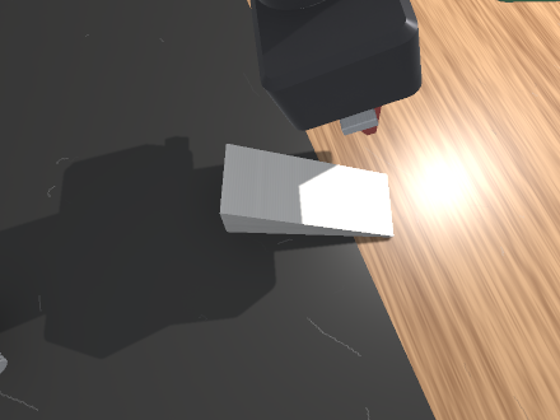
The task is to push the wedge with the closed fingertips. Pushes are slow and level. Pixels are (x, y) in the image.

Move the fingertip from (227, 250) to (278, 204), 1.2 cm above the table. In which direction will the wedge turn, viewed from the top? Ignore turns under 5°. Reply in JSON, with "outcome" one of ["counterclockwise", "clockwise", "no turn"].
{"outcome": "clockwise"}
